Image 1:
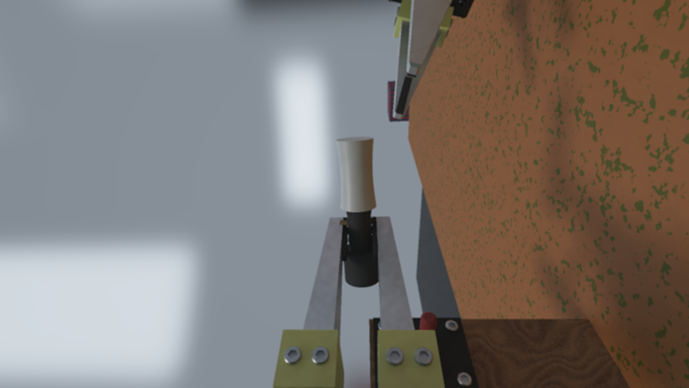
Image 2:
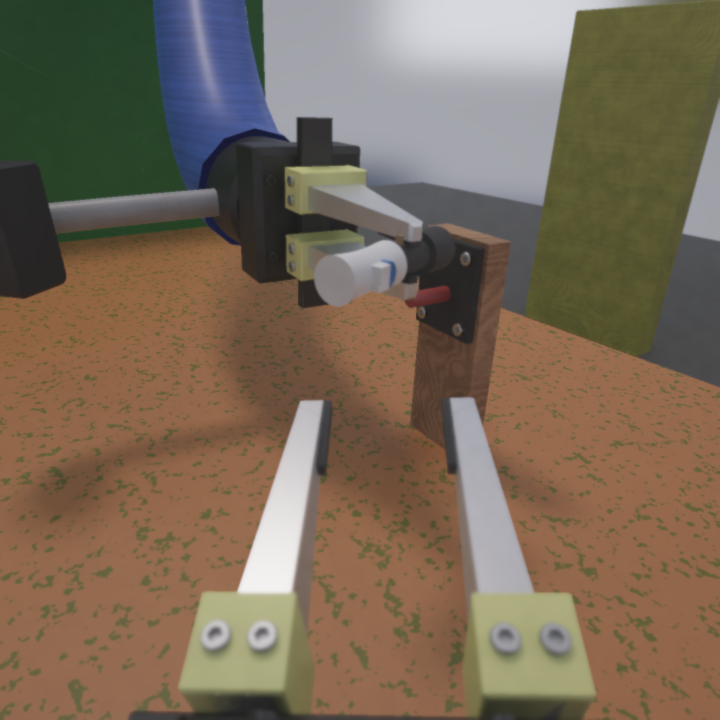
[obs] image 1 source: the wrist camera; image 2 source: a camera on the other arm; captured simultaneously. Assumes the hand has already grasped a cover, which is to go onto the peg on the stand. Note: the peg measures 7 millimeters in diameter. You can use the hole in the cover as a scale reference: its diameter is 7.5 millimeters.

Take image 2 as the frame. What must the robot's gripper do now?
Tilt the cover's back end 6° toward the top of the picture and 20° further from the camera, pivoting on its leading end. Move the cover 19.8 mm toward the bottom of the picture and 27.8 mm further from the camera. Then push it straight on.
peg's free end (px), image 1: (429, 317)
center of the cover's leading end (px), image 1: (362, 278)
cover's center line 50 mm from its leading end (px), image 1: (356, 176)
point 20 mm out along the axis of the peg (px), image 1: (433, 286)
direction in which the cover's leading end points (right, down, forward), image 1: [0.07, 0.96, 0.26]
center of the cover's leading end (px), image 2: (436, 247)
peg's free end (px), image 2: (407, 300)
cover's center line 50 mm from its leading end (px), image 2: (364, 271)
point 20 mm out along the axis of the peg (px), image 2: (370, 308)
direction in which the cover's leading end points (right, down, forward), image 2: [0.57, -0.30, 0.76]
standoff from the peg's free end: 3.2 mm
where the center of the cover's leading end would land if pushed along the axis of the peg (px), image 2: (442, 246)
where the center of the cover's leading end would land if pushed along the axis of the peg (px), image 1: (362, 283)
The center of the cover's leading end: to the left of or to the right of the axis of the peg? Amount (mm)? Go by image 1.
left, 30.3 mm
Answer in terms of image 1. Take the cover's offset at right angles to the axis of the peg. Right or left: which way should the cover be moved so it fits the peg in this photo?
right
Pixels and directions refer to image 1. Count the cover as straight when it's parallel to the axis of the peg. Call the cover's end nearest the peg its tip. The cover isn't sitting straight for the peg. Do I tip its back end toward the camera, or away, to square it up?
Toward
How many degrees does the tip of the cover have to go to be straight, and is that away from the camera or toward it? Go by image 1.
20°, away from the camera
